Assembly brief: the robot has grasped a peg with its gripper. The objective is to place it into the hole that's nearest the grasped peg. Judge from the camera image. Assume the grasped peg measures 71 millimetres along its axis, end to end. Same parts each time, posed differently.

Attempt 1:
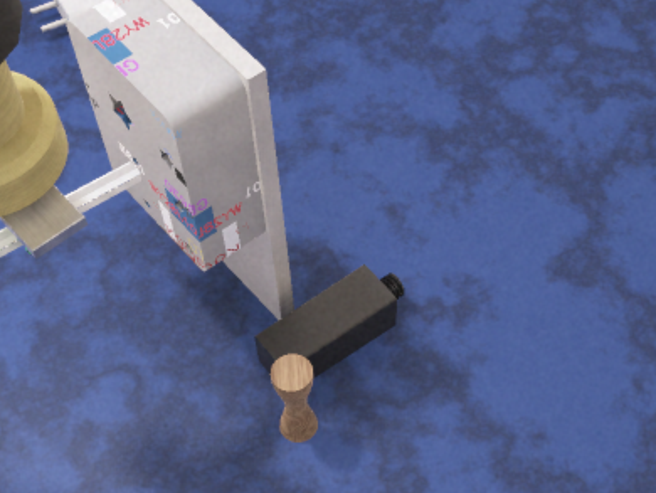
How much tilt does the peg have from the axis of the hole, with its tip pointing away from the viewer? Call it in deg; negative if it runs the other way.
0

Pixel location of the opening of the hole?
(166, 159)

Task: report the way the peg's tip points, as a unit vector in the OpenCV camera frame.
[0.77, -0.52, 0.38]

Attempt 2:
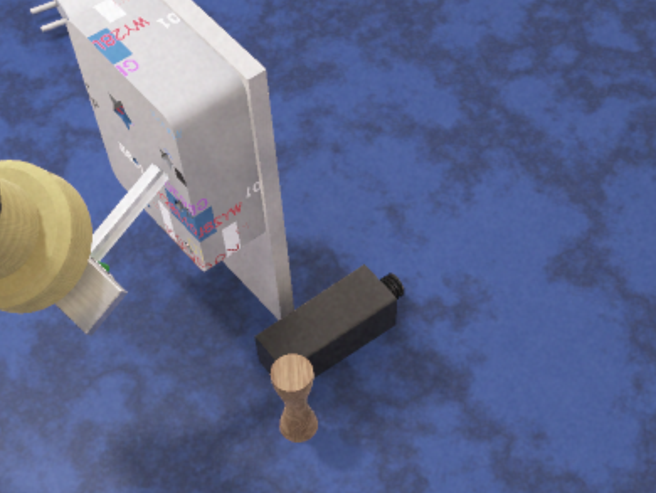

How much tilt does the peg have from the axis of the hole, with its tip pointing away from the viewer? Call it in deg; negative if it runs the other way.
-21

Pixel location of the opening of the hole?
(166, 159)

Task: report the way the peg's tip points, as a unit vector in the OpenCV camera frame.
[0.65, -0.76, -0.04]

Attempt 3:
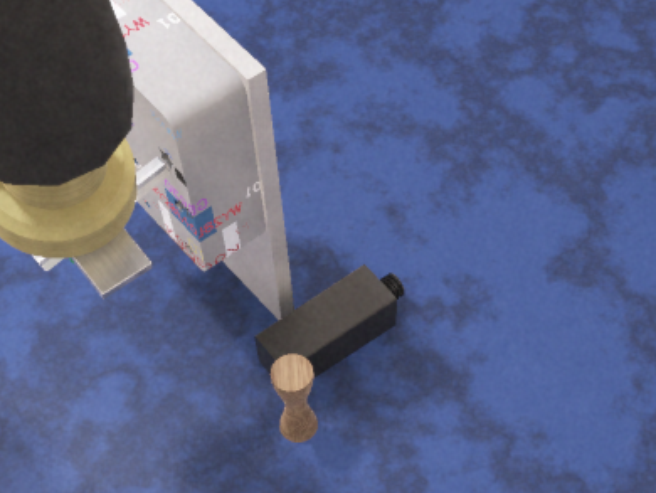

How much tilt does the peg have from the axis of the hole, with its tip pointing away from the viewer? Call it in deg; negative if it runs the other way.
-7

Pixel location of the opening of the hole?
(166, 159)

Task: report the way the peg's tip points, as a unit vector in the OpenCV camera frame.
[0.73, -0.64, 0.24]

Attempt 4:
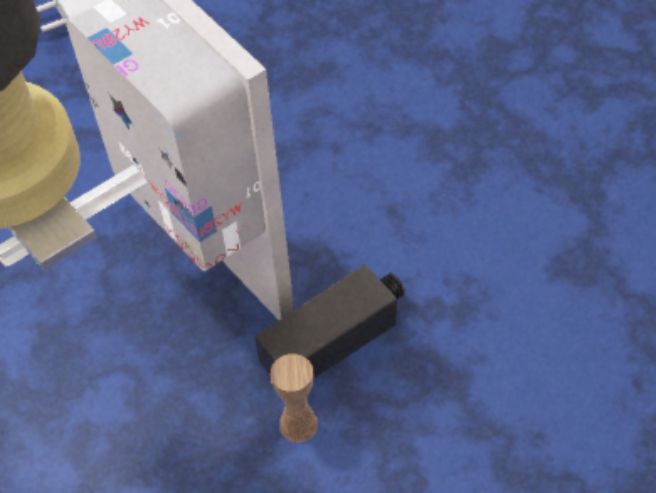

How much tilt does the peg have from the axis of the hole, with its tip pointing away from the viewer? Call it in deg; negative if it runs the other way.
0

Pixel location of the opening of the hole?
(166, 159)

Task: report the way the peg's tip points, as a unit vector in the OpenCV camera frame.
[0.74, -0.56, 0.37]

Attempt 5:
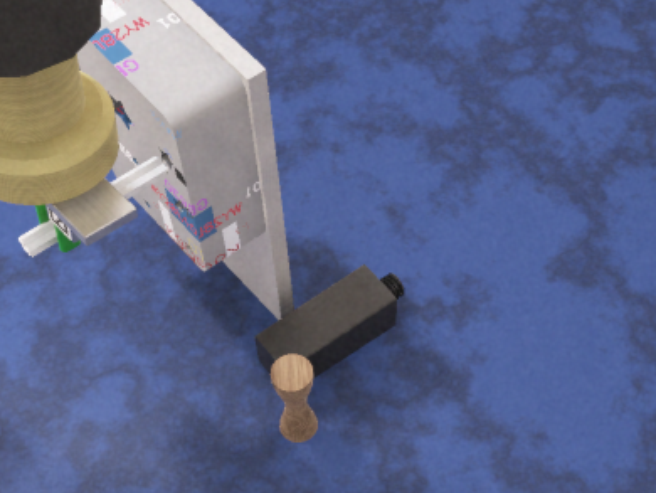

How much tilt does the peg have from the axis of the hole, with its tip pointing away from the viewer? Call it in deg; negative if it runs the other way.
-1

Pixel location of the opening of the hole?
(166, 159)

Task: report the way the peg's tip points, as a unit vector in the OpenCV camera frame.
[0.75, -0.55, 0.36]

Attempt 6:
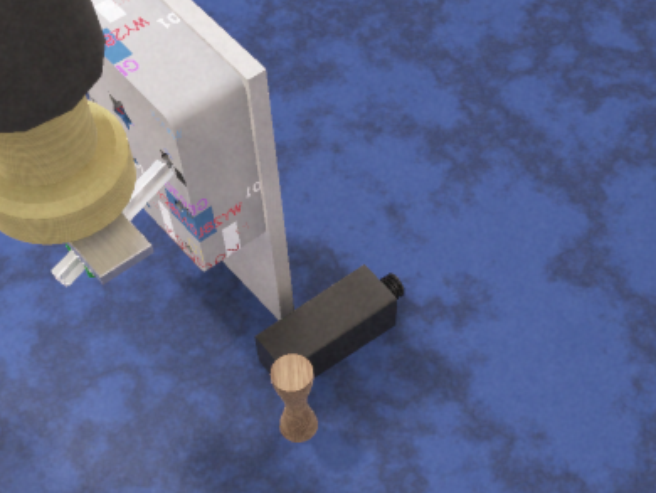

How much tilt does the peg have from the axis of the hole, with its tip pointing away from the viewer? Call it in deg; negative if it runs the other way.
5

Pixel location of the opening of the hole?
(166, 159)

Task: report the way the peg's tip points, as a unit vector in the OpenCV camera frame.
[0.55, -0.74, 0.38]

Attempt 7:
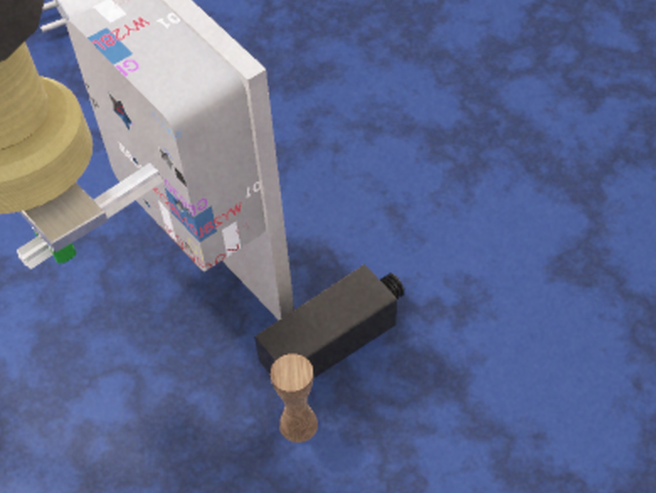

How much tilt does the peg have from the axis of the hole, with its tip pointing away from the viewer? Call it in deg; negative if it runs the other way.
0

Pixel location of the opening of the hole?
(166, 159)

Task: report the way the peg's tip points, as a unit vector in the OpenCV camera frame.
[0.72, -0.59, 0.37]
